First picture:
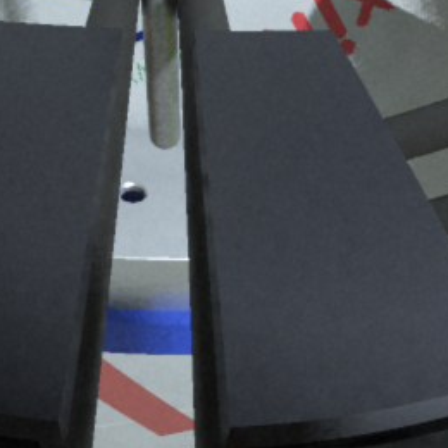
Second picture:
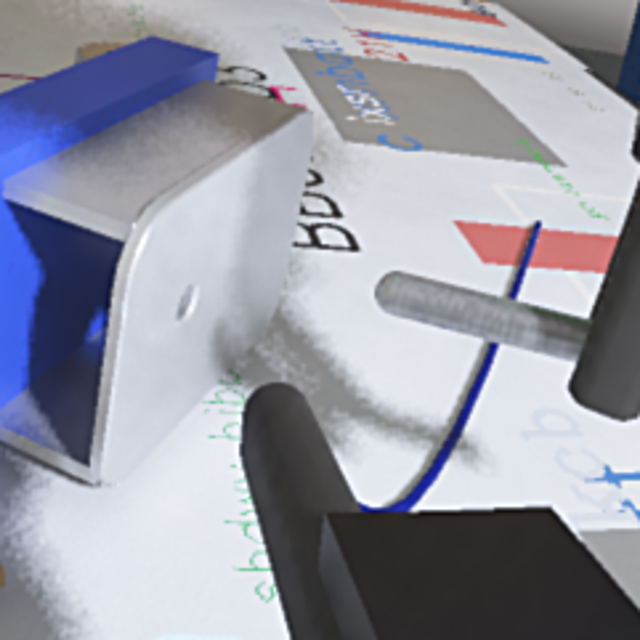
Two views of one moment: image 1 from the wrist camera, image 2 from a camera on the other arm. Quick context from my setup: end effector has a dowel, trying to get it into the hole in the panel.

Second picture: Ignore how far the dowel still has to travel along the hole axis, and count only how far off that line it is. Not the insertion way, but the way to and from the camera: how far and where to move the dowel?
15.5 mm farther from the camera

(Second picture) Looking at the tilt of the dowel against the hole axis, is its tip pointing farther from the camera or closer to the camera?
closer

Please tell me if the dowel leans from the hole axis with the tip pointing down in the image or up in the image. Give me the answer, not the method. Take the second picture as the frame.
down

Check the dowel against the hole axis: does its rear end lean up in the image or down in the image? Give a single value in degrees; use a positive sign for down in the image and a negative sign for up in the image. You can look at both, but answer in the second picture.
-5

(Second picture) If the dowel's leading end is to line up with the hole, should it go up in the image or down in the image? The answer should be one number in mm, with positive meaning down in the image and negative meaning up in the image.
12.3

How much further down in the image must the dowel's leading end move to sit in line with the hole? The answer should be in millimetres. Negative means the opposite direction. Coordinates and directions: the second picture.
12.3

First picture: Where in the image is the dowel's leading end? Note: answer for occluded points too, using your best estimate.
x=165, y=145

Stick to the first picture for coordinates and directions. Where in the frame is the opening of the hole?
x=132, y=192

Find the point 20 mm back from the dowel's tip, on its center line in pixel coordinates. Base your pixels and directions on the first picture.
x=162, y=69

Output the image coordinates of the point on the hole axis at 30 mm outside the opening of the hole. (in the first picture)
x=133, y=102

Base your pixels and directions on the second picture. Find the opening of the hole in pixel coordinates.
x=187, y=303

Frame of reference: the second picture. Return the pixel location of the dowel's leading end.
x=375, y=288

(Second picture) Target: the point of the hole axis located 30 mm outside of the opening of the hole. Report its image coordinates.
x=352, y=365

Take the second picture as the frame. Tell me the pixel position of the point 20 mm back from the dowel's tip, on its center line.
x=507, y=321

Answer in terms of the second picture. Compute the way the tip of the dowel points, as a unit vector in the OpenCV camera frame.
[-0.89, -0.23, 0.40]

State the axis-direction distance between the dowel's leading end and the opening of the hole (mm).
31.8

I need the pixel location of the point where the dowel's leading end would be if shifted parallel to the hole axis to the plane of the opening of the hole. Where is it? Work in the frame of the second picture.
x=183, y=221

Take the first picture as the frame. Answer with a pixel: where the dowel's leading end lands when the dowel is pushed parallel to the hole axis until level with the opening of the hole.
x=160, y=243
